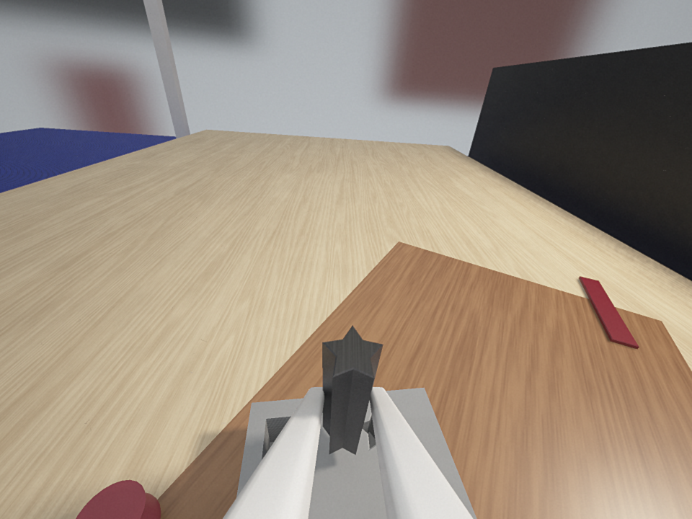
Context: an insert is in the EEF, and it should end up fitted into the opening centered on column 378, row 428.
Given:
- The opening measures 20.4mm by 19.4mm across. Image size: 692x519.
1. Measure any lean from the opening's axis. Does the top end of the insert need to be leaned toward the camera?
No
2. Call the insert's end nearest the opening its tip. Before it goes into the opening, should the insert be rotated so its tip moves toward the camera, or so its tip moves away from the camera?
It should be rotated so its tip moves toward the camera.
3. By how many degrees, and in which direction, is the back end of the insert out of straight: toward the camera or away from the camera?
8°, toward the camera
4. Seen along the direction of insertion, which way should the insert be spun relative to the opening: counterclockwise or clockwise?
It should be spun counterclockwise.
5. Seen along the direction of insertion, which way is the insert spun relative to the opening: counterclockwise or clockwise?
It's spun clockwise.
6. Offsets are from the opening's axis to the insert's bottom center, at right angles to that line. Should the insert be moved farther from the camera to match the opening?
Yes
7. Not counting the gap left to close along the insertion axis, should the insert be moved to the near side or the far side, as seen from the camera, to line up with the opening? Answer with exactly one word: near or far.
far
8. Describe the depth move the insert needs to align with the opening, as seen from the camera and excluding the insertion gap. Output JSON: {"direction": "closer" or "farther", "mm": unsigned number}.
{"direction": "farther", "mm": 11.6}
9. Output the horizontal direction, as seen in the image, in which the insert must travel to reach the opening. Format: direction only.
right
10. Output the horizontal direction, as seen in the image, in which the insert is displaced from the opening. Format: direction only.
left
